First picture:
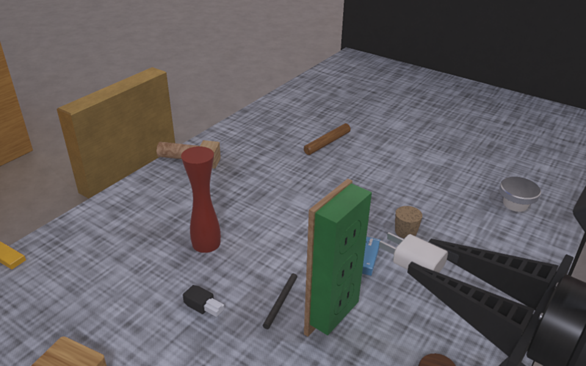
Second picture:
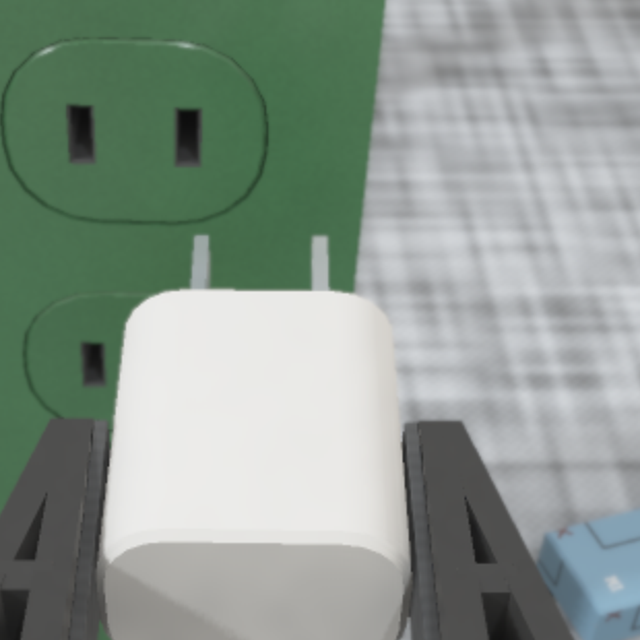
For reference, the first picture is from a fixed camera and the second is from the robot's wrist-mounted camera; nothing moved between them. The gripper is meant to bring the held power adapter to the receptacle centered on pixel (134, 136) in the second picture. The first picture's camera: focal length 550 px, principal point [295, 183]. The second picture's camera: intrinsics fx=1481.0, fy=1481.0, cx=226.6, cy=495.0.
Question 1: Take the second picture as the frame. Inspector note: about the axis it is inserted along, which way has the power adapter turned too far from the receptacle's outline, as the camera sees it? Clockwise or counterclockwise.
counterclockwise
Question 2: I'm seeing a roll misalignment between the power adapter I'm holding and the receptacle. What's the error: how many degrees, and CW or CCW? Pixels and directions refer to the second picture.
2° CCW
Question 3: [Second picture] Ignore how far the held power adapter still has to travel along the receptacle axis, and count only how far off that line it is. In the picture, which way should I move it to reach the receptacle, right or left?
left
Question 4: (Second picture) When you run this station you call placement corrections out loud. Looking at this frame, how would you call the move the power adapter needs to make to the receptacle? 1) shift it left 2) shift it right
1
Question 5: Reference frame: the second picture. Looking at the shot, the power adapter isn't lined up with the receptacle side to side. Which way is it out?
Right
